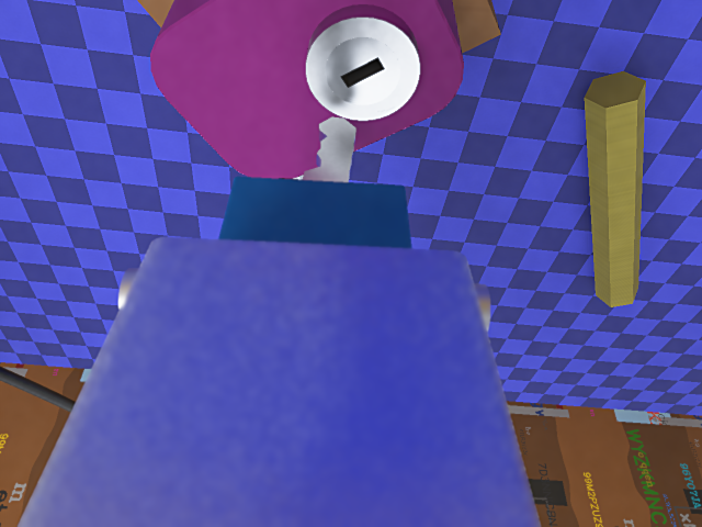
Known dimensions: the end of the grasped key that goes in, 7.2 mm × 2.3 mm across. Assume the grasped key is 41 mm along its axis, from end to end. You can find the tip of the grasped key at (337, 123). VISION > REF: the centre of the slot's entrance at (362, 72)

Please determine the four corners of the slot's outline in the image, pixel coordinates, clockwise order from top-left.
(340, 76), (378, 56), (385, 69), (347, 87)
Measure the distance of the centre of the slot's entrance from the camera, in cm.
10.7 cm
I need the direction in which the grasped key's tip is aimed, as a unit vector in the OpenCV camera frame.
[0.08, -0.69, 0.72]
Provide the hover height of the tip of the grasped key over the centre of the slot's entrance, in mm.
3
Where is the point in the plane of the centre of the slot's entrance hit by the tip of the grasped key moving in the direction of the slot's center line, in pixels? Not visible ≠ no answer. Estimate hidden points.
(338, 113)
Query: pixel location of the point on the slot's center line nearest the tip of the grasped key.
(362, 82)
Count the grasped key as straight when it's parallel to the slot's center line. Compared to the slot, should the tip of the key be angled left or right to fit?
Left.
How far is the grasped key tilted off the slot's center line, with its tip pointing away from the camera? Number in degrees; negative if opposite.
6
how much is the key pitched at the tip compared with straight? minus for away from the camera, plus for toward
-6°
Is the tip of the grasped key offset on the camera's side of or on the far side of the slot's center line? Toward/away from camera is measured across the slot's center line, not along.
far side
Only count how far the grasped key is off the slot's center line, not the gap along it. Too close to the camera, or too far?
Too far.
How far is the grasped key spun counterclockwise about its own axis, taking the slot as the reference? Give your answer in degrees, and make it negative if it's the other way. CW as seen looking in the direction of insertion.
-34
